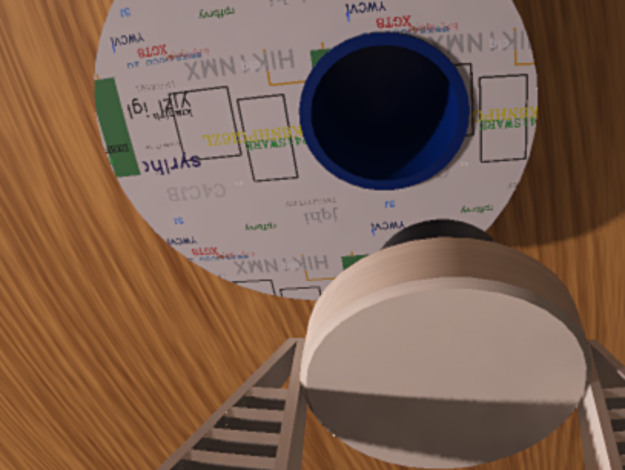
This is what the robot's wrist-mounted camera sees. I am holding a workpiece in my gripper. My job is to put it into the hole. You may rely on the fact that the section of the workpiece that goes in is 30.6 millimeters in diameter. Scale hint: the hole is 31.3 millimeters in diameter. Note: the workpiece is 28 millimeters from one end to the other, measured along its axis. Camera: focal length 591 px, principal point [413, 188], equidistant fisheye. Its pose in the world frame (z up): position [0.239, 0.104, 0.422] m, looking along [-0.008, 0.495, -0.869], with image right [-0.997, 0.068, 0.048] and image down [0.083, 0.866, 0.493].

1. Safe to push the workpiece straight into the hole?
No. Tilt the workpiece's rear end 3° right, pivoting on its leading end. Shift the workpiece 8.1 mm left and 18.5 mm to the near side. Then slide it straight in.

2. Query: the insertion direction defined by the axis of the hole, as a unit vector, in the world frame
[0.00, 0.00, -1.00]

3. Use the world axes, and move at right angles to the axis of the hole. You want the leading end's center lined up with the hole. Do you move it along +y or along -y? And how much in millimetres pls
-y, 18.5 mm

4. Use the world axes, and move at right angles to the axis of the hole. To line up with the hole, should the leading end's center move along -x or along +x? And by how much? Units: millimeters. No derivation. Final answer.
+x, 8.2 mm

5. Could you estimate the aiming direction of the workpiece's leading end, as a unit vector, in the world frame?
[-0.05, -0.01, -1.00]

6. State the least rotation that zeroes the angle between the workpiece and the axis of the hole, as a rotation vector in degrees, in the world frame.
[1, -3, 0]
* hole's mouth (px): [384, 116]
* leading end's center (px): [440, 274]
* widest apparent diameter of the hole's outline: 147 px
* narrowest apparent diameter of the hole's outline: 135 px
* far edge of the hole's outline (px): [391, 180]
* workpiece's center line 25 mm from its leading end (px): [446, 379]
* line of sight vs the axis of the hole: 22°
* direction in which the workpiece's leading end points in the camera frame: [0.00, -0.51, 0.86]
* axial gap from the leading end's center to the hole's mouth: 31.4 mm
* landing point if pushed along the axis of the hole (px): [428, 188]
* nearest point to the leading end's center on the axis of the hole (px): [385, 189]
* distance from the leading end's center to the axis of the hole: 20.2 mm
